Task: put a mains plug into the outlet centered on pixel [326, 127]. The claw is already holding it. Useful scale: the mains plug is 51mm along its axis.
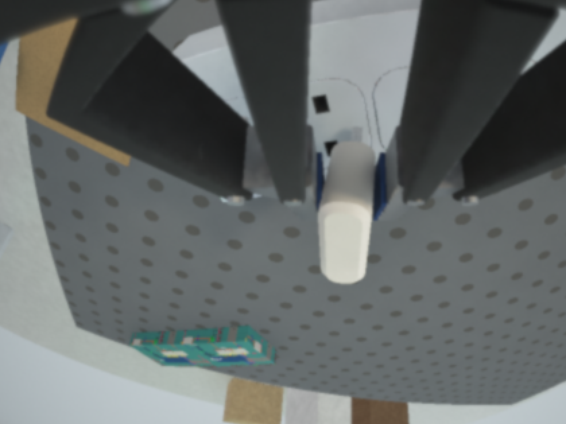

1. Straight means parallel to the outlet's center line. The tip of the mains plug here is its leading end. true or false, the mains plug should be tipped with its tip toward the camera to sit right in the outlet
false
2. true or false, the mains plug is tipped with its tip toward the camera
true
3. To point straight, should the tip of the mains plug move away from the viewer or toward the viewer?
away
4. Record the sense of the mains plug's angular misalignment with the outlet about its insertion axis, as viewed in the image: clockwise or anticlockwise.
clockwise
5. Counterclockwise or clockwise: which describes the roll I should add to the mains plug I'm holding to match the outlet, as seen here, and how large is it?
Counterclockwise, 11°.
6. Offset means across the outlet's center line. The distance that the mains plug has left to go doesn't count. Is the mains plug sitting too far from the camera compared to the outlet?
Yes
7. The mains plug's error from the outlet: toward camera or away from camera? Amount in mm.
Away from camera, 11.1 mm.
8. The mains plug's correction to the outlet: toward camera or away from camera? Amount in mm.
Toward camera, 11.1 mm.
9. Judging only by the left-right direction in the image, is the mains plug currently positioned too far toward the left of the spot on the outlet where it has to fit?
No
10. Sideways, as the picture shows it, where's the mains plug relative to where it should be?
Too far right
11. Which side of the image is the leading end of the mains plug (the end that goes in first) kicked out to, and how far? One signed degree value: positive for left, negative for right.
-7°
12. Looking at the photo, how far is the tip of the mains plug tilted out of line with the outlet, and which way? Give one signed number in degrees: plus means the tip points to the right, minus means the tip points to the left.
7°
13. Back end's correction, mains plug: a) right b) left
a
